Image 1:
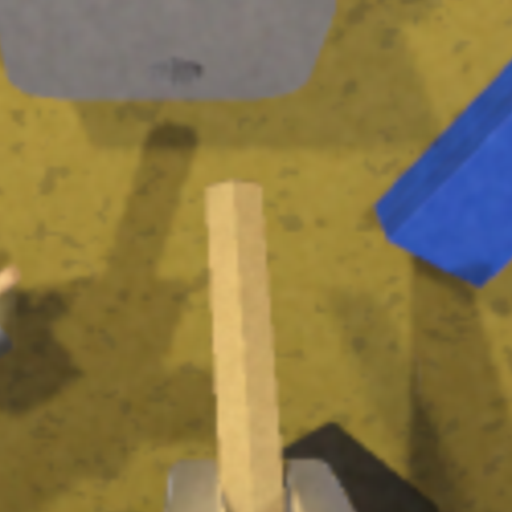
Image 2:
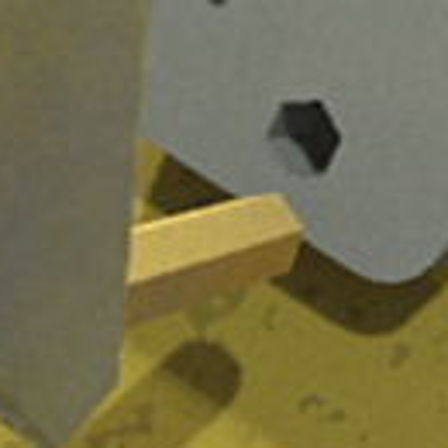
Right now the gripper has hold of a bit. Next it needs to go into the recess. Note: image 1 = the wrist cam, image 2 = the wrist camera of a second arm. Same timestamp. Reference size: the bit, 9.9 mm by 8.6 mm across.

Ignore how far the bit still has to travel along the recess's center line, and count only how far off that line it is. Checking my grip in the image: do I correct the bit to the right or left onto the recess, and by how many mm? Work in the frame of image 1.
Left, 9 mm
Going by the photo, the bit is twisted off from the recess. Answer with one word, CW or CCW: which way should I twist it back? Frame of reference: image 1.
CW
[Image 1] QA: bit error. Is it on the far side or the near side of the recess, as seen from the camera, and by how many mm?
Far side, 6 mm
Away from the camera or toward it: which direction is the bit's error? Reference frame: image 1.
Away from the camera.
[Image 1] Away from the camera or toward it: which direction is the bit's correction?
Toward the camera.
